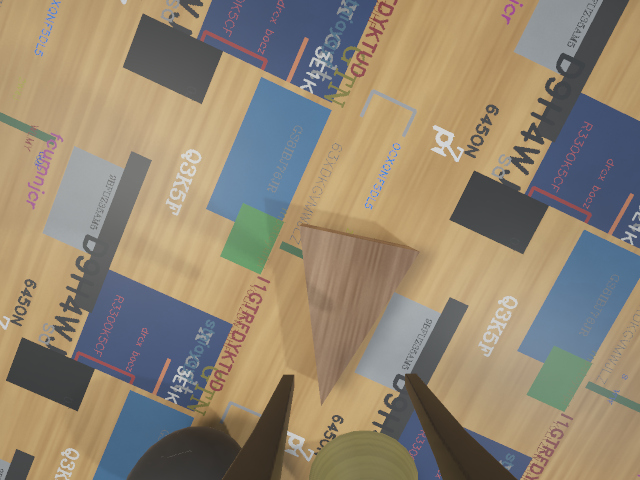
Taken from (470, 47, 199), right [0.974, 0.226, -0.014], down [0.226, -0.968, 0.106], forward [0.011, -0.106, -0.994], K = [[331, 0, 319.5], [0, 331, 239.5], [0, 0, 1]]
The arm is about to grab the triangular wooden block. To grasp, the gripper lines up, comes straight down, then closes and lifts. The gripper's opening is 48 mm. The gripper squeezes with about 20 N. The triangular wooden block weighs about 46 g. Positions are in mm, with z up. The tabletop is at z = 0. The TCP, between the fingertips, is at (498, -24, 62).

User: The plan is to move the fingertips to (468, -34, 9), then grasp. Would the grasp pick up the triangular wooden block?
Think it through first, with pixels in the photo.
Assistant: Open fingertips: (251, 337) and (331, 336)
Their height above the table: 9 mm
Way in: a finger hits the triangular wooden block at (332, 351).
Answer: No.
